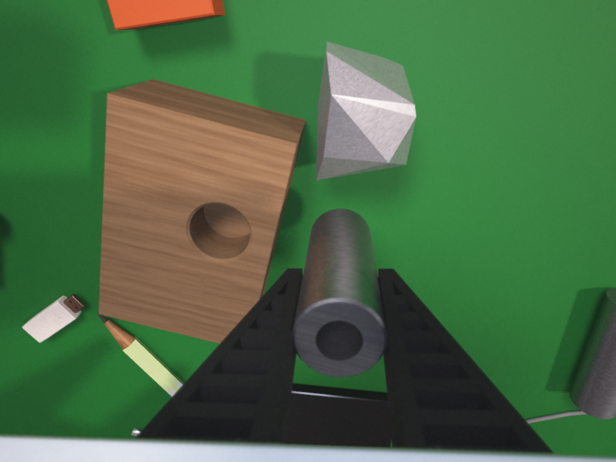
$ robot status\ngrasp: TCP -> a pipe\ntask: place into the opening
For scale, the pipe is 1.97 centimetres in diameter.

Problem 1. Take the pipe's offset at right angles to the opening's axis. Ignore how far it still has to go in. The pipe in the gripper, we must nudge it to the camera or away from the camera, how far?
Away from the camera, 13 mm.

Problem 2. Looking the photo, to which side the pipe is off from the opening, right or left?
Right

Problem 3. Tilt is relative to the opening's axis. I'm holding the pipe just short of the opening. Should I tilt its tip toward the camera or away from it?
Toward the camera.

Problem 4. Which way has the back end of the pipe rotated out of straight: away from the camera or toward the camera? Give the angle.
Toward the camera, 4°

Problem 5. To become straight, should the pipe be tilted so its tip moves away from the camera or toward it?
It should be tilted so its tip moves toward the camera.
